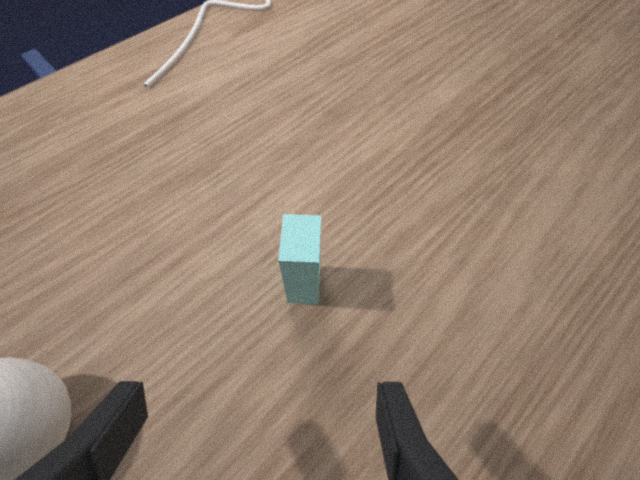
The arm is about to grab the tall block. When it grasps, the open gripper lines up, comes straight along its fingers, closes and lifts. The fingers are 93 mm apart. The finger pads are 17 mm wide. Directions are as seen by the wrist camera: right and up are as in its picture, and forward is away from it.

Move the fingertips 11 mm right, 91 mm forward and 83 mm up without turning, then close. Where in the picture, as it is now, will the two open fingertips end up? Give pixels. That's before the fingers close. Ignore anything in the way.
(230, 211) and (371, 212)

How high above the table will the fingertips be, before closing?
50 mm

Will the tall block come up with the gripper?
Yes.
